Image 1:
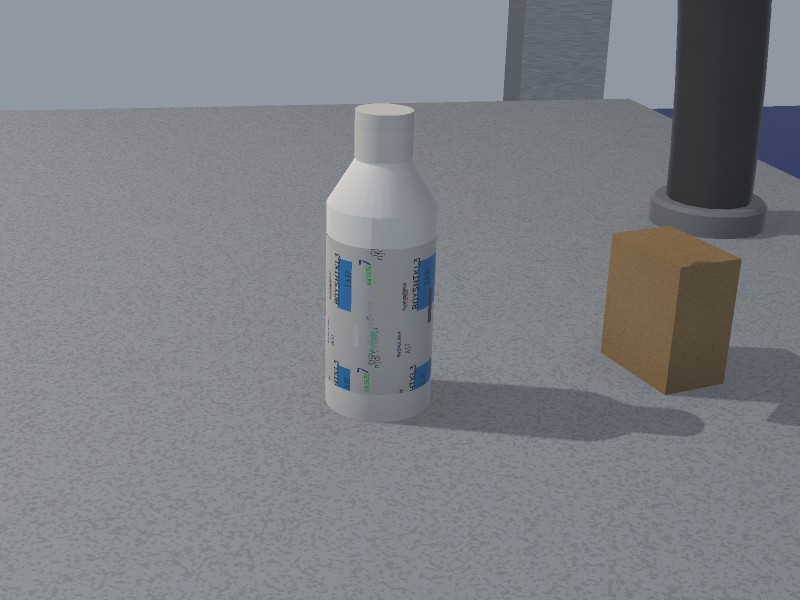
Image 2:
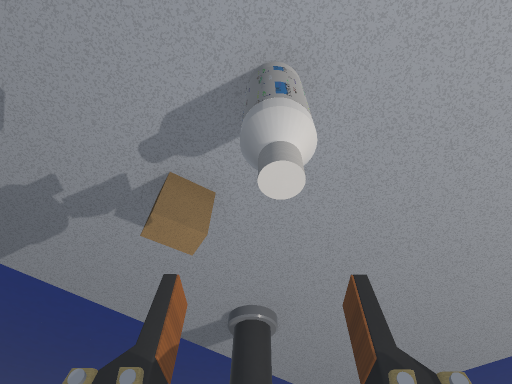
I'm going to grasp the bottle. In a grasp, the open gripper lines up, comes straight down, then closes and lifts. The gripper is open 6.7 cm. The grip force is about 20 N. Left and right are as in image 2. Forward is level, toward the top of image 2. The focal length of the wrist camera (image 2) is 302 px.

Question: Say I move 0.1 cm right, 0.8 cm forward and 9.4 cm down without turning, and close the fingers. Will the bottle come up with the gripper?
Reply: Yes

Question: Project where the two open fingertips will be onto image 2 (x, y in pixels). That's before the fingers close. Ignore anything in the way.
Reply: (214, 155) and (318, 154)

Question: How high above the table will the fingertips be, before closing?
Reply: 12.6 cm
